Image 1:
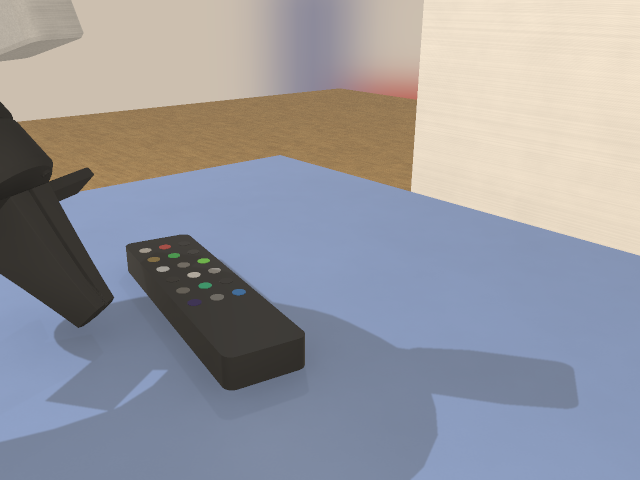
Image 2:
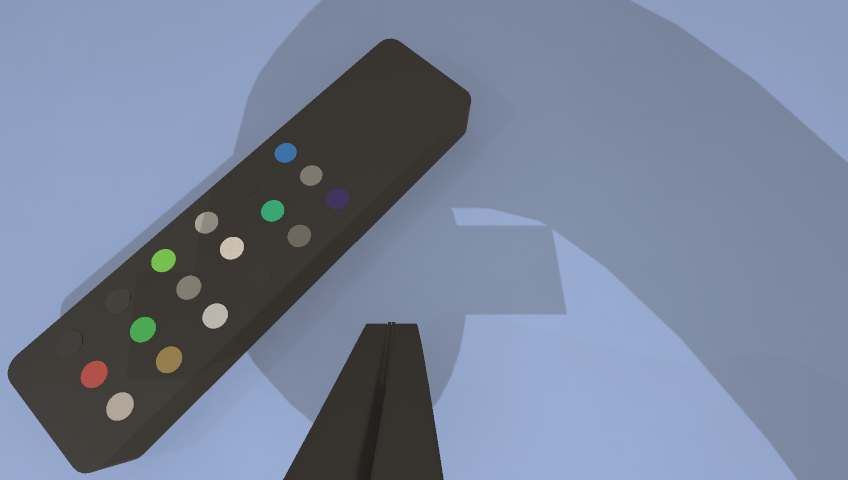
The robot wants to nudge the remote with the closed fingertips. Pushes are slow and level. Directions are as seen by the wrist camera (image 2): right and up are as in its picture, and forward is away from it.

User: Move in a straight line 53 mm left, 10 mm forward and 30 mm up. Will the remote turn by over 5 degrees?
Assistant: Yes
